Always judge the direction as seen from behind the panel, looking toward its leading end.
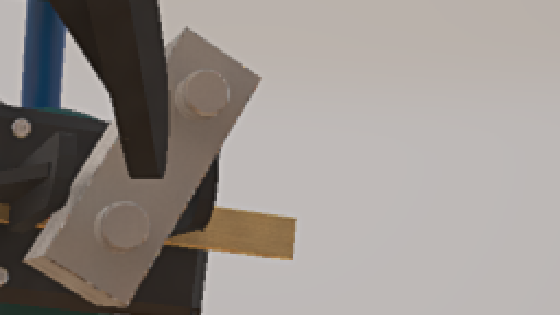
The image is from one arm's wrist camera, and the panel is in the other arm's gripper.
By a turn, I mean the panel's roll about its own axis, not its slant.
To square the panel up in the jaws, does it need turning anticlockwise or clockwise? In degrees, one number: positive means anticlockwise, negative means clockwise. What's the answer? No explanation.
-24

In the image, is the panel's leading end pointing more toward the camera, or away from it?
Toward

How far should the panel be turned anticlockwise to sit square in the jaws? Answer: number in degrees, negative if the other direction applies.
-24
